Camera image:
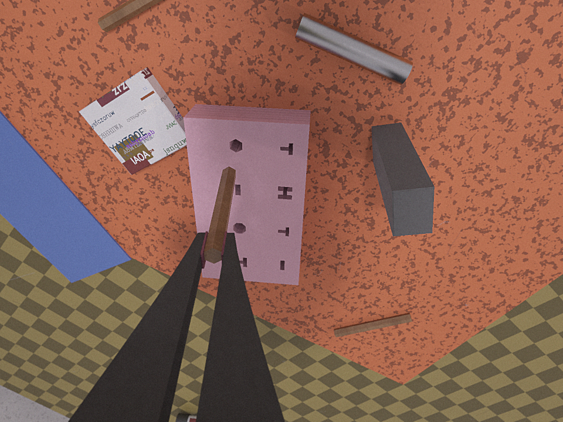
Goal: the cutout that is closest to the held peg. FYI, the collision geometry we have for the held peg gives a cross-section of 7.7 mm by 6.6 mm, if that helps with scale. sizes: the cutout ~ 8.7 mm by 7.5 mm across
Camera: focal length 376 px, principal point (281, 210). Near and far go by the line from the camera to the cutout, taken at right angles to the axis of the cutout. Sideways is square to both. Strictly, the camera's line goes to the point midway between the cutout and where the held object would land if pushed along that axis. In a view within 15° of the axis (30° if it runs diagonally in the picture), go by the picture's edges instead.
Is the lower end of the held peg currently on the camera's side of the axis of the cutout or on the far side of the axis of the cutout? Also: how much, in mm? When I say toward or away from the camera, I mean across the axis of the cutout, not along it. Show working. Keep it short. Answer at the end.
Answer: Tip at (229, 173), cutout at (235, 145)
Gap along the axis ≈ 31.4 mm
Pushed straight in, it lands at (240, 148)
Its miss has a component of 0.8 px away from the camera
Scale that way ≈ 1.53 px/mm
Offset = 0.8 / 1.53 = 0.5 mm
So: far side, 0.5 mm
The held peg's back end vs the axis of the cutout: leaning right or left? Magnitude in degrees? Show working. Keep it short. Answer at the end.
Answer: Tip at (229, 173)
50 mm back along its center line: (218, 229)
If it were straight, that would be at (204, 228)
The difference has a component of 12.8 px right
At about 2.46 px/mm, that's 12.8 / 2.46 = 5.2 mm
Its back end leans asin(5.2 / 50) = 6° that way, so its tip points left
So: right, 6°
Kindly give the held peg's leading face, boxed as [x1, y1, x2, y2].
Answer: [222, 166, 235, 179]
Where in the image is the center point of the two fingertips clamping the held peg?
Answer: (217, 238)
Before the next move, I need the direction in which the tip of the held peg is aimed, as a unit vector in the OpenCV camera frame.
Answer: [-0.03, -0.55, 0.84]
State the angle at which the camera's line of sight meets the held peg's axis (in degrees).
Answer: 28°
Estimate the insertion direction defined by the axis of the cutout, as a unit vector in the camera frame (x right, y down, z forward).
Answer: [0.09, -0.54, 0.84]
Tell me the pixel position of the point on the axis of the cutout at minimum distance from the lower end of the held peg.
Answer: (224, 169)
